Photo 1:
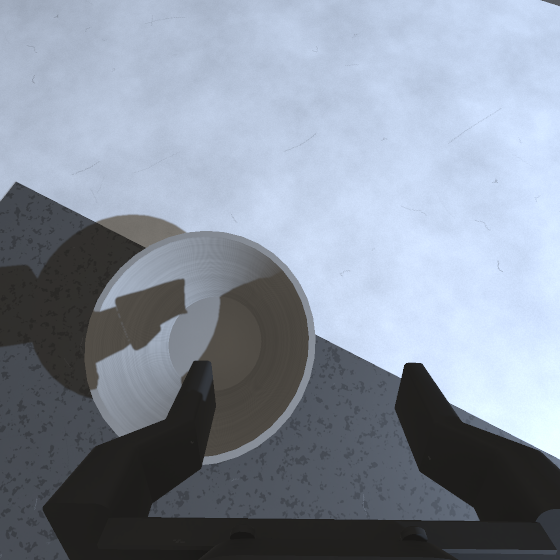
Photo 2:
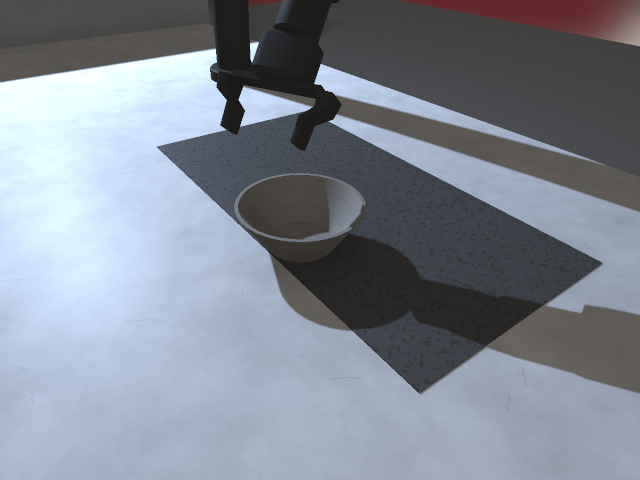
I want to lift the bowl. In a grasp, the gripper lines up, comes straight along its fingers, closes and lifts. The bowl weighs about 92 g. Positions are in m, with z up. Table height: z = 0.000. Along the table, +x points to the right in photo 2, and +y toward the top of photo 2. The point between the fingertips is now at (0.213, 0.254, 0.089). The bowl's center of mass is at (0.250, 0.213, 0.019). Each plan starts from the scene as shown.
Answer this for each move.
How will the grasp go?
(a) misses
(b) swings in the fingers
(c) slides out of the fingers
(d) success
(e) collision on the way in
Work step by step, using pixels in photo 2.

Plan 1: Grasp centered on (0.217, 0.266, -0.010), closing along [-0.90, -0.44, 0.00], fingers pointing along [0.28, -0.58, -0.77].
Open fingertips: (241, 227) and (300, 212)
Their height above the table: -0.010 m
Way in: a finger hits the table at (228, 209).
Answer: e

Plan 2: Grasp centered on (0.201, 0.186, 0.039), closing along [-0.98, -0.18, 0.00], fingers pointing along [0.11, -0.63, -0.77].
Open fingertips: (203, 225) and (282, 219)
Their height above the table: 0.039 m
Way in: clear.
The fingers overlap it by 0.014 m from their tips.
Width at the pads: 0.011 m
Once gripped, the pads press on it about 20° from head-on.
Weight: about 92 g
Center of mass: (300, 225)
That's more twist than the pads can resist.
Answer: b
